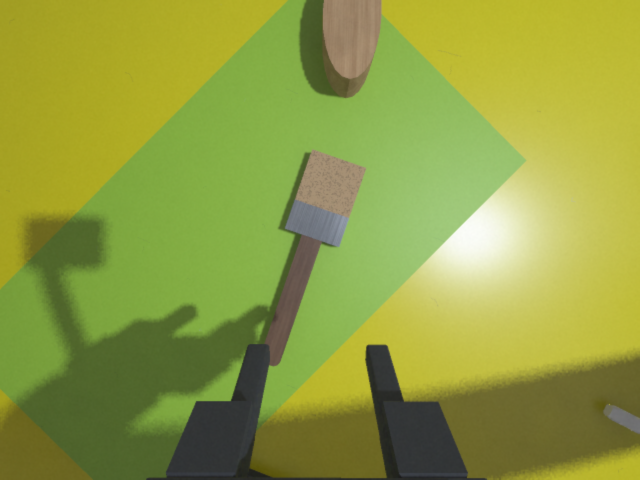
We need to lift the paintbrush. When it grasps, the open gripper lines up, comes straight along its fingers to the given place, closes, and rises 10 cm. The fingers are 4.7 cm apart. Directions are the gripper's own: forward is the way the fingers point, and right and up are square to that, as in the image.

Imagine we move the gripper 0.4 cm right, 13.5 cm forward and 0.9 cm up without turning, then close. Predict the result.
It's held firmly, and lifts cleanly.
